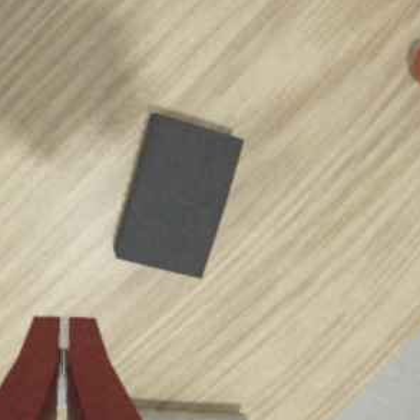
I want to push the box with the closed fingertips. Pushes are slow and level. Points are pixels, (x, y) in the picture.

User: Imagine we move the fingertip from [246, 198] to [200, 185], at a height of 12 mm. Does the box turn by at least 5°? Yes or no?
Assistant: Yes
